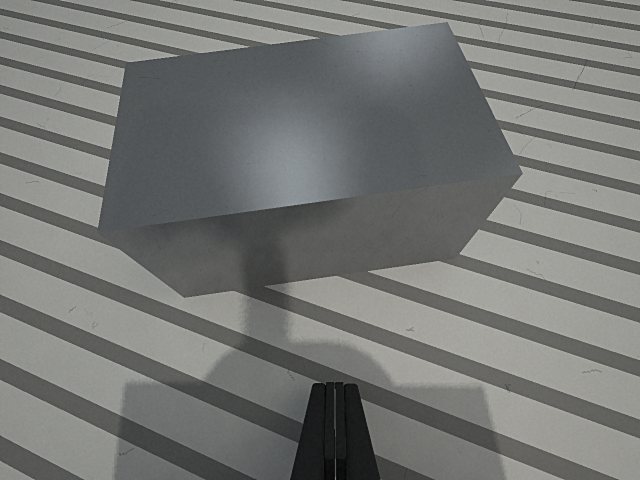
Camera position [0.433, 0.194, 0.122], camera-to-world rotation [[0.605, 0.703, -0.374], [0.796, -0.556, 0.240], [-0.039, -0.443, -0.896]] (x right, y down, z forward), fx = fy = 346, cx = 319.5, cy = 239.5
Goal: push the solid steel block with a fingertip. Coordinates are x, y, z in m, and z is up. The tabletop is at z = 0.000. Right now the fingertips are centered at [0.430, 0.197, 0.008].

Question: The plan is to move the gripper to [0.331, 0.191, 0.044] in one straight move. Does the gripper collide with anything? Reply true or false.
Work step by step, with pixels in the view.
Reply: Path of the gripper's tip: [334, 394] to [125, 126]
Height above the table: 0.008 m to 0.044 m
After 0.046 m, a finger hits the solid steel block at [219, 260].
Answer: true

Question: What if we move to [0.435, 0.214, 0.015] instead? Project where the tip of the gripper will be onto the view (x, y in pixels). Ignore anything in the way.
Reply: [392, 369]

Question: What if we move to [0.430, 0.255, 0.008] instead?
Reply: [469, 280]

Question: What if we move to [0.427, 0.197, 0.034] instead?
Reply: [328, 380]

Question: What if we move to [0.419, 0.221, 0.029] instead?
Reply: [378, 298]

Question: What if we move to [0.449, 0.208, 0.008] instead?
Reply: [408, 426]
